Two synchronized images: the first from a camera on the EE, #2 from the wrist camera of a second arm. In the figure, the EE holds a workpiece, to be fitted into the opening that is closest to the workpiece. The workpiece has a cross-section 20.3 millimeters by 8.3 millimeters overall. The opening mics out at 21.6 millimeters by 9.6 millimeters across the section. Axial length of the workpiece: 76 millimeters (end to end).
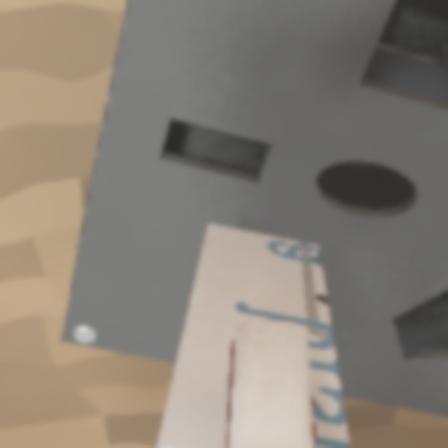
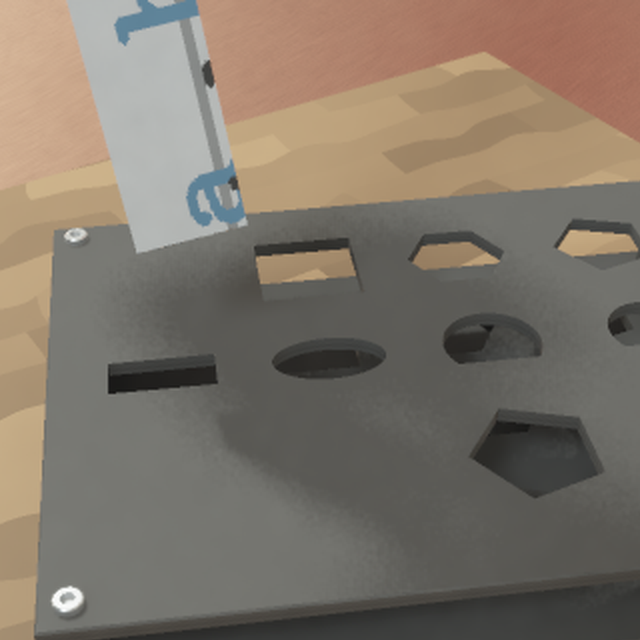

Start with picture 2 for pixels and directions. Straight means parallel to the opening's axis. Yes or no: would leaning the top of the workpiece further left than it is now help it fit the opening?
no

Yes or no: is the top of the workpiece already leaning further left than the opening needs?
yes

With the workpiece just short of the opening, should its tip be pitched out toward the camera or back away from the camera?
Back away from the camera
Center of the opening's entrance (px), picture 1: (215, 151)
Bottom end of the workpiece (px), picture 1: (259, 256)
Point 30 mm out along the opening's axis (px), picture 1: (216, 240)
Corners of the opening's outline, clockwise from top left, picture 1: (170, 117), (272, 144), (258, 183), (159, 158)
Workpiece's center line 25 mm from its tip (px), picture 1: (256, 308)
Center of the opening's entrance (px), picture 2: (162, 373)
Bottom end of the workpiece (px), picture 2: (190, 234)
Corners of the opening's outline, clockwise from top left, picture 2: (107, 363), (214, 353), (218, 383), (108, 394)
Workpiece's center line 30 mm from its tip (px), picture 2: (146, 62)
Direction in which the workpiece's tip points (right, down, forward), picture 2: [0.20, 0.86, 0.46]
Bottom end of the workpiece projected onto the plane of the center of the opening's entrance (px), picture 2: (203, 370)
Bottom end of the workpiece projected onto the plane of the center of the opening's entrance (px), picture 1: (253, 162)

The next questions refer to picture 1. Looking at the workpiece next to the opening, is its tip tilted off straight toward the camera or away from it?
Its tip is tilted off away from the camera.

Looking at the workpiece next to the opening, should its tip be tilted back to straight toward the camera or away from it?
Its tip should be tilted back toward the camera.
